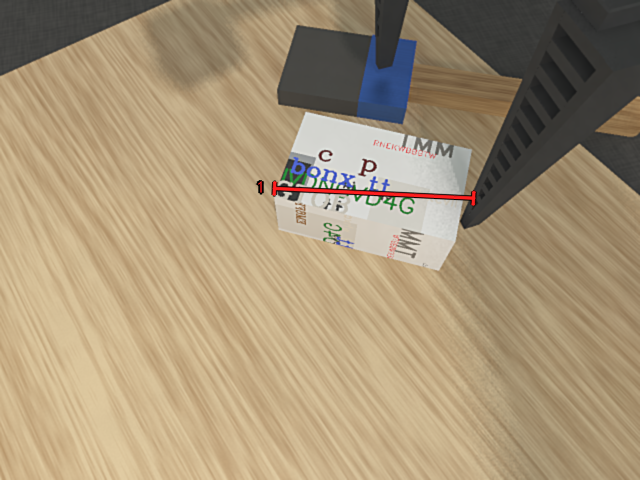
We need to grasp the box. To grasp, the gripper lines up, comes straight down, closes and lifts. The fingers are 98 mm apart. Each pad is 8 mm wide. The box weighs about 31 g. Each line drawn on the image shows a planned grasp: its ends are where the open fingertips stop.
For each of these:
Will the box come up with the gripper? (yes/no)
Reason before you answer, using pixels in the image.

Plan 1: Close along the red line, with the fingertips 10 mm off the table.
Open fingertips: (274, 188) and (473, 198)
Way in: clear.
The fingers overlap it by 22 mm from their tips.
Width at the pads: 84 mm
Once gripped, the pads press on it about 10° from head-on.
Weight: about 31 g
Center of mass: (372, 191), 2 mm horizontally from the middle of where it's gripped
The pads can hold that.
Answer: yes
